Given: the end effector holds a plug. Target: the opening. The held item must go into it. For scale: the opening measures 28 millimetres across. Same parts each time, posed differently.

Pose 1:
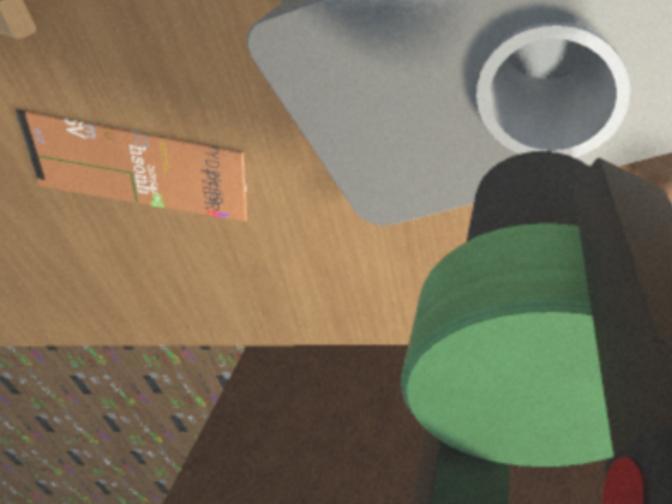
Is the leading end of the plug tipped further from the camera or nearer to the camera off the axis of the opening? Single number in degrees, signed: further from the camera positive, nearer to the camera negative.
-1
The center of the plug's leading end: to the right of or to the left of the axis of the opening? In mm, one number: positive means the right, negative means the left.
-3.8
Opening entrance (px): [553, 98]

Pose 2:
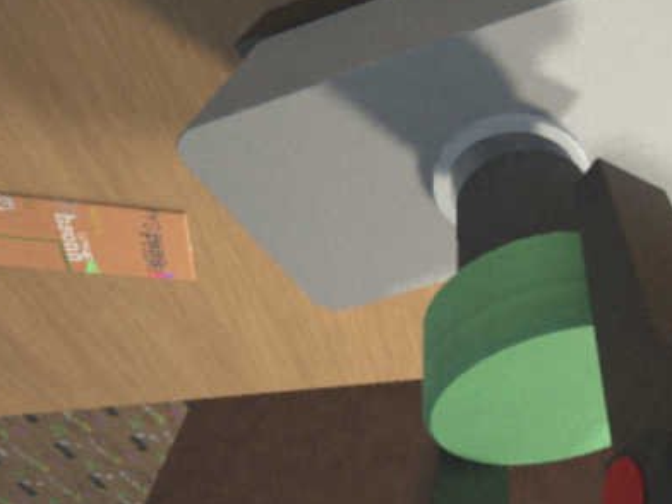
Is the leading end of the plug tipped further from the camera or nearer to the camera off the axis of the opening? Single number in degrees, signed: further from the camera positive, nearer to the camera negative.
-4
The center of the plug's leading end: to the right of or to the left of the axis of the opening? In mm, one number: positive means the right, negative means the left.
1.7
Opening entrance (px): [513, 185]
